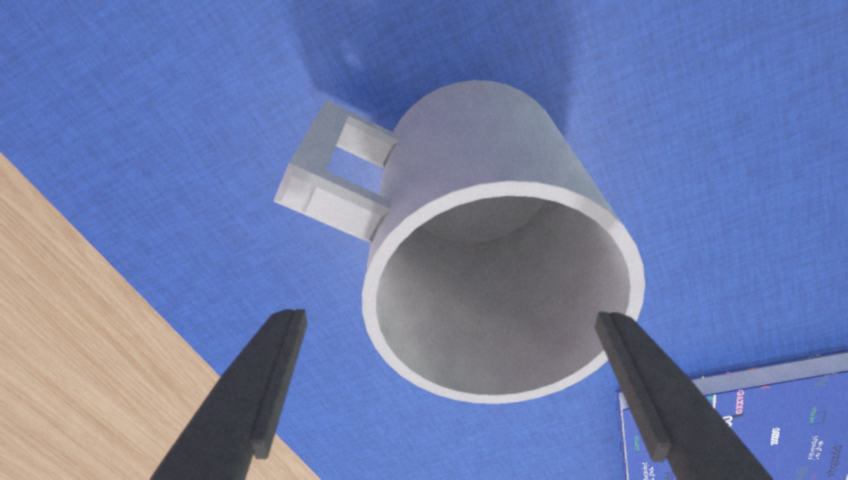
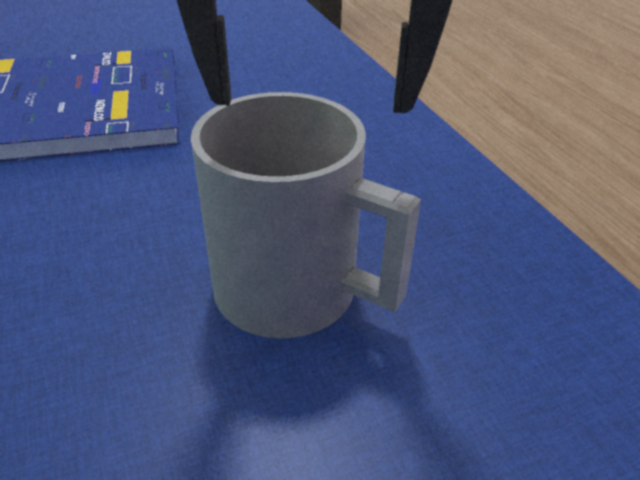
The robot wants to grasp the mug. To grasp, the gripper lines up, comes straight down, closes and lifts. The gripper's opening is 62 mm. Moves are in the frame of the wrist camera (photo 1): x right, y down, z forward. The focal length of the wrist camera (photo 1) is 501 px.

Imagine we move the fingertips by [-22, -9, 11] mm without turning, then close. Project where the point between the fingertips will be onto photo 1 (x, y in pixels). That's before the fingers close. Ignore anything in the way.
[355, 270]

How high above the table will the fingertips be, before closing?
95 mm

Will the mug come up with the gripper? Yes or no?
No

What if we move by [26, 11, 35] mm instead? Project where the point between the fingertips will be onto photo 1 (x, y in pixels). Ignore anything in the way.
[537, 337]

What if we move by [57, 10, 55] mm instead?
[617, 321]
